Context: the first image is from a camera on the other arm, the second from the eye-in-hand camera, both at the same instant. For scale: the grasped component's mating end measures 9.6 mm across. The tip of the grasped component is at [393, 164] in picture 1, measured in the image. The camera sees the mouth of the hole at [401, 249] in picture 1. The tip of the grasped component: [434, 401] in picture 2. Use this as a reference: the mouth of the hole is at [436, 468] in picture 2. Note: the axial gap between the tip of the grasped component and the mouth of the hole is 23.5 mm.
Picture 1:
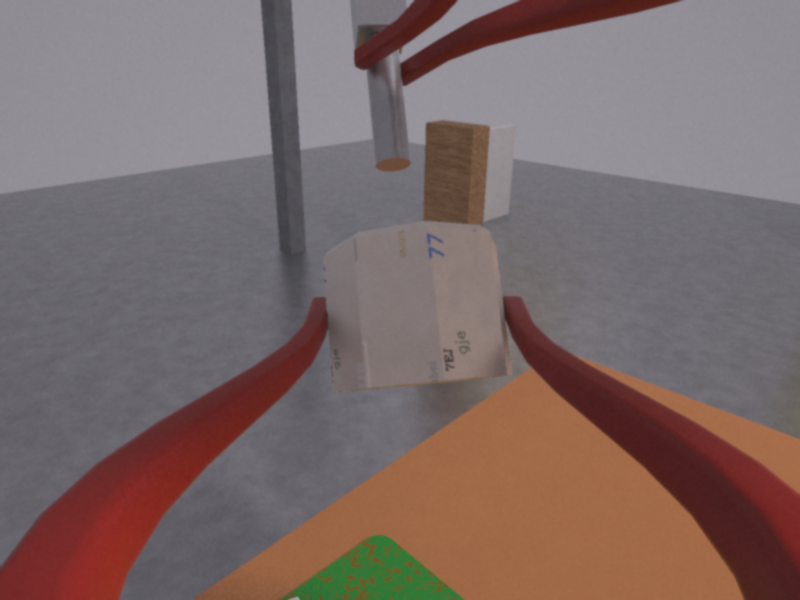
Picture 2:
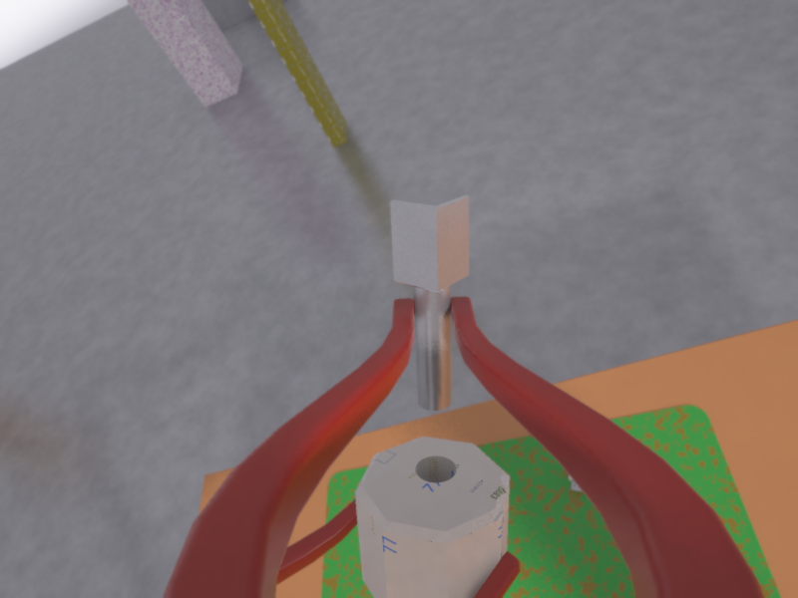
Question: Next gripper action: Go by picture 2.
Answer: It's lined up and straight, so slide it straight in.
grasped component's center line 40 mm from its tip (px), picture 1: [379, 29]
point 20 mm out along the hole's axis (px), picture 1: [394, 177]
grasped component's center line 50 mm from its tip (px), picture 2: [430, 228]
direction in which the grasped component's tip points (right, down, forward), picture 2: [0.04, 0.92, 0.38]
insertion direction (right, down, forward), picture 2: [0.04, 0.92, 0.38]
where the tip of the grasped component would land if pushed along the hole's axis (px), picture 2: [436, 468]
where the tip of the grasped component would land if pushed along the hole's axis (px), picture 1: [401, 249]
